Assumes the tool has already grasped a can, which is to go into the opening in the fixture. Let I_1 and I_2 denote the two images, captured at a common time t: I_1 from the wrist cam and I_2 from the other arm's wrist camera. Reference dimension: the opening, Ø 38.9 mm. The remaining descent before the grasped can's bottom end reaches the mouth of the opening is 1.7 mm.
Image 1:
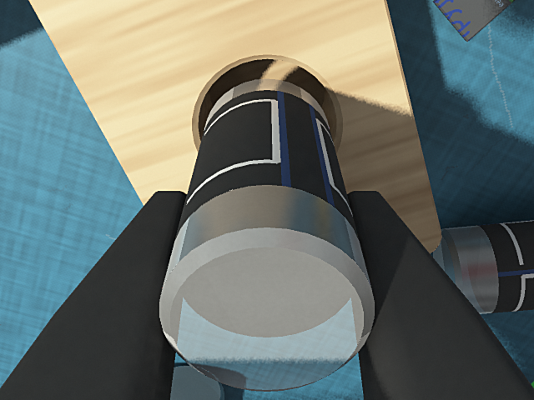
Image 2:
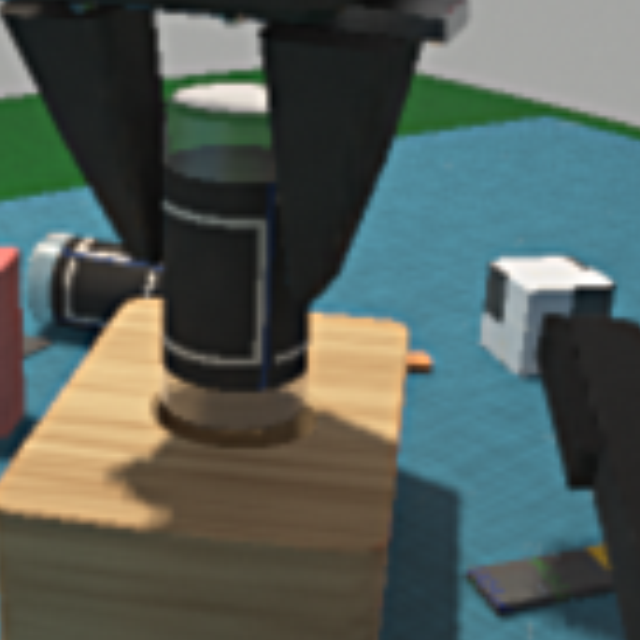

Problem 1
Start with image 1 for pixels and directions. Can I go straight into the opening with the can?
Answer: Yes. It's lined up and straight, so push it straight in.
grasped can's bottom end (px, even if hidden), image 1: [267, 137]
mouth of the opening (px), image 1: [267, 130]
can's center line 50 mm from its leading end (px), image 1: [266, 240]
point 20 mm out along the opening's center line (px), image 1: [267, 161]
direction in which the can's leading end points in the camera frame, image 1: [0.00, -0.51, 0.86]
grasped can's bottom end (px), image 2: [233, 403]
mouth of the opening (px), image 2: [236, 408]
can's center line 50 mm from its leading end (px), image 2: [240, 201]
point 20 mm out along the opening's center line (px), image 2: [239, 330]
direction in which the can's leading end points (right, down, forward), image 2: [-0.04, 0.92, 0.38]
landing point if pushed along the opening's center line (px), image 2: [233, 410]
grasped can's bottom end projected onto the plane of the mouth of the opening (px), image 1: [267, 134]

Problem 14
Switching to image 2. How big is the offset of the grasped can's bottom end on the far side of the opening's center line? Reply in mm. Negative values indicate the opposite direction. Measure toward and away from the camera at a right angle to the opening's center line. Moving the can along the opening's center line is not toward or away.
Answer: -1.1

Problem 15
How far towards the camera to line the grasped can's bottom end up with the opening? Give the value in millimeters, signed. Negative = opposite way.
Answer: -1.1

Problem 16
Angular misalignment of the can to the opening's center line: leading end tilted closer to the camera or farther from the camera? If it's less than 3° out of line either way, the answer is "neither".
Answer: neither
